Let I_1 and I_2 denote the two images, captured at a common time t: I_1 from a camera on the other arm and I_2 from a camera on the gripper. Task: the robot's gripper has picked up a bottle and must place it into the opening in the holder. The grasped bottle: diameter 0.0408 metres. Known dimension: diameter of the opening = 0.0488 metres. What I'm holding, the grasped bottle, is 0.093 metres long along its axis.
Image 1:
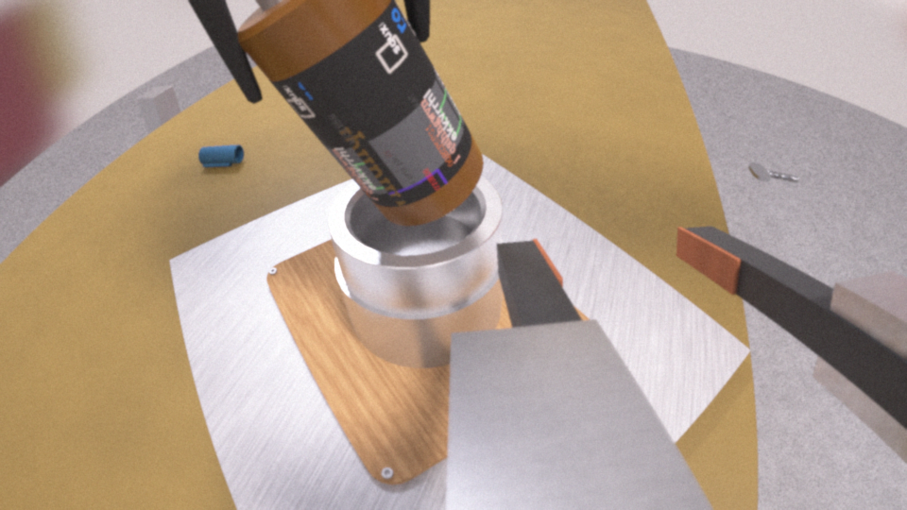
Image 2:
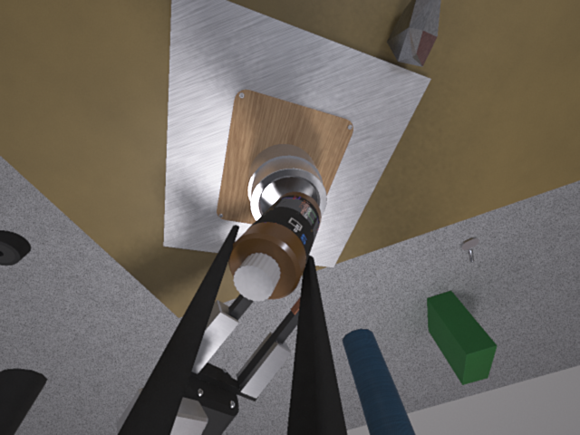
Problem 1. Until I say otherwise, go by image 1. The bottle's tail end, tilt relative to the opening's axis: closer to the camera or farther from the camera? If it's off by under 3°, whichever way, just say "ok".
closer

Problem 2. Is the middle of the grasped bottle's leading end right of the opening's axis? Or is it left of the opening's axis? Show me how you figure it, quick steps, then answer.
Leading end at (432, 182), opening at (414, 206)
Gap along the axis ≈ 9.3 mm
Pushed straight in, it lands at (433, 204)
Its miss has a component of 19.2 px right
Scale that way ≈ 2.73 px/mm
Offset = 19.2 / 2.73 = 7.0 mm
=> right

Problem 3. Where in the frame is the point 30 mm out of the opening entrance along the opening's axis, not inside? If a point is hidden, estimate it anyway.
(406, 133)

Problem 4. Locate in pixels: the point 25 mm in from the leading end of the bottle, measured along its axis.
(397, 132)

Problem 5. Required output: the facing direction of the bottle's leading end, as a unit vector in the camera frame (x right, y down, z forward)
[0.42, 0.54, 0.73]

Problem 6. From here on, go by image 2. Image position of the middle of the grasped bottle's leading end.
(297, 215)

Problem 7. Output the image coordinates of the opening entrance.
(289, 204)

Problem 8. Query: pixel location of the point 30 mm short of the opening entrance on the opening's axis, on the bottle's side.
(294, 225)

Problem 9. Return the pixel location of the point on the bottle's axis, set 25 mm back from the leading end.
(289, 227)

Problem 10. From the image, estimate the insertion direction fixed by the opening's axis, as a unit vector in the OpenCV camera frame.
[-0.12, -0.54, 0.83]

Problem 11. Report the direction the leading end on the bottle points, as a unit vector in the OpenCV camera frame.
[0.26, -0.35, 0.90]

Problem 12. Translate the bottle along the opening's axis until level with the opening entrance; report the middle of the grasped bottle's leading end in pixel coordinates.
(295, 209)
